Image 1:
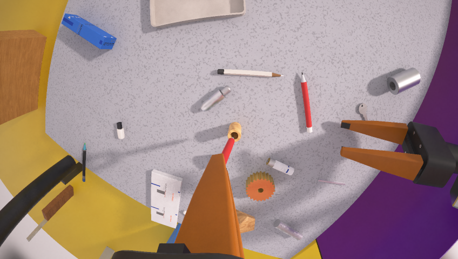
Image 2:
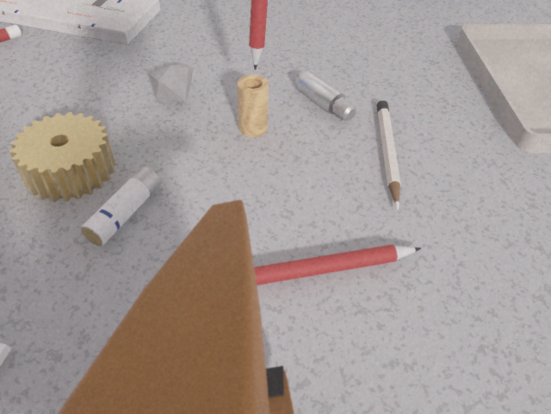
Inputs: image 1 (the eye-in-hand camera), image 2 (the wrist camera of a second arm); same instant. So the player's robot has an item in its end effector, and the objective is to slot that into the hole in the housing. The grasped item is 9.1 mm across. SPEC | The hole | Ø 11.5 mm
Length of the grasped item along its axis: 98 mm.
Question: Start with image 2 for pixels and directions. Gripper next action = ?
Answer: Swing the item's rear end 3° to the left and 5° toward the viewer, pivoting on its leading end. Shift the item 1.4 mm to the left and 1.3 mm toward the viewer. Then slide it straight in.
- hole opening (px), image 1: (234, 135)
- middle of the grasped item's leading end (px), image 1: (232, 137)
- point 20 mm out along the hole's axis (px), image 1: (233, 141)
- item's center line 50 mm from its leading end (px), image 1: (226, 151)
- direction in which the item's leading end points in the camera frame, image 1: [0.16, -0.29, 0.94]
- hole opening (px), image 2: (252, 82)
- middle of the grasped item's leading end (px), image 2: (255, 69)
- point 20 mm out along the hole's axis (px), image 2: (252, 53)
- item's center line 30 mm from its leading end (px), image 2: (258, 20)
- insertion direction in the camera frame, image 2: [-0.03, 0.67, 0.74]
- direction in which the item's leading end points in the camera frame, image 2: [-0.09, 0.73, 0.68]
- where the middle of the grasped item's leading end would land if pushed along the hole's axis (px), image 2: (255, 81)
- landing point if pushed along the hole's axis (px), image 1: (233, 135)

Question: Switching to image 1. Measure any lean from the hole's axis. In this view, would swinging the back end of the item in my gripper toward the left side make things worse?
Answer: Yes

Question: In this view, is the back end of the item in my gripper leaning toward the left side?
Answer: Yes
